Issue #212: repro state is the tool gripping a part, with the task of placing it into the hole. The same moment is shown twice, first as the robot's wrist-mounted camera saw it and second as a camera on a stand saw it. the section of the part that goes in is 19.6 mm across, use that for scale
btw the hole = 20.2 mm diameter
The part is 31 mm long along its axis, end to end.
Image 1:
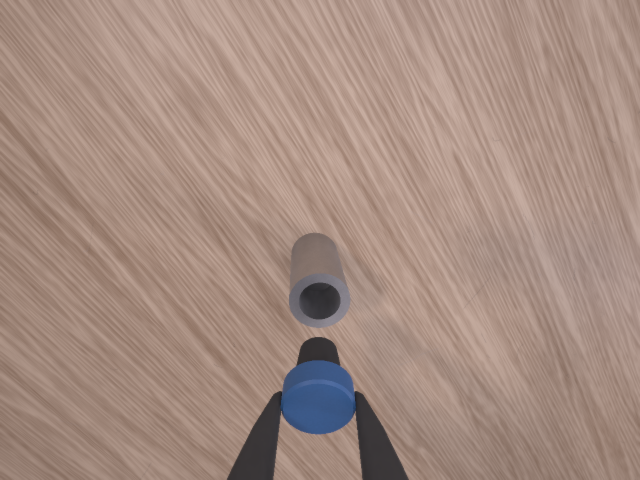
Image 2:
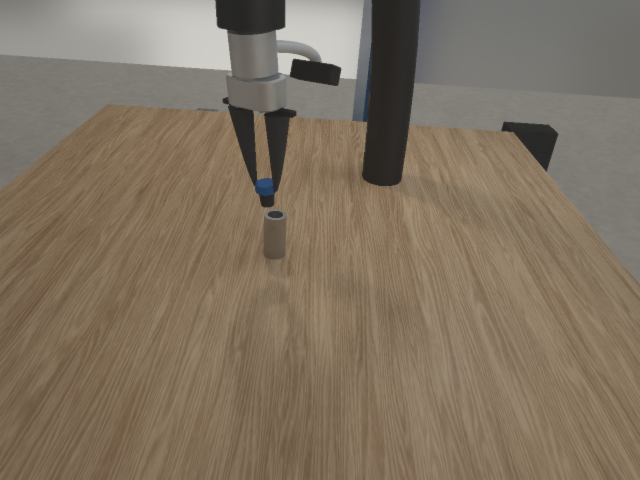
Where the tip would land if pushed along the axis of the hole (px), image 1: [316, 326]
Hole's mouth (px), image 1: [319, 301]
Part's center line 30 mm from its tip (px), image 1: [318, 408]
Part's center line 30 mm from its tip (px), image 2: [265, 183]
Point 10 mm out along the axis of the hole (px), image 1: [321, 312]
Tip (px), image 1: [318, 351]

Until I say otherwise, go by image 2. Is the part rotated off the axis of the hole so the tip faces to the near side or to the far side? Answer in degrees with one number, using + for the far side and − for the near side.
1
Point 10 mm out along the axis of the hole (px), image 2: [275, 207]

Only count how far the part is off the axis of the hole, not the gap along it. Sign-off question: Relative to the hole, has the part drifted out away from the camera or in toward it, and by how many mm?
In toward the camera, 10.3 mm

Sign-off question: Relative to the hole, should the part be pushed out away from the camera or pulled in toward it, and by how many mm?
Out away from the camera, 10.3 mm

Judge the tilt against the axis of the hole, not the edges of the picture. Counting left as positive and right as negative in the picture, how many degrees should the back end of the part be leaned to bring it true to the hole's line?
-5°

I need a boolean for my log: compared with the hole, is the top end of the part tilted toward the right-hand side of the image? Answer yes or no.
no
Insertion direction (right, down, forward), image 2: [-0.06, 0.85, 0.52]
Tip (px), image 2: [267, 204]
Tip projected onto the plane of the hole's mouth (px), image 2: [267, 218]
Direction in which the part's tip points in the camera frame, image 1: [0.00, -0.40, 0.92]
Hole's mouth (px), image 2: [275, 214]
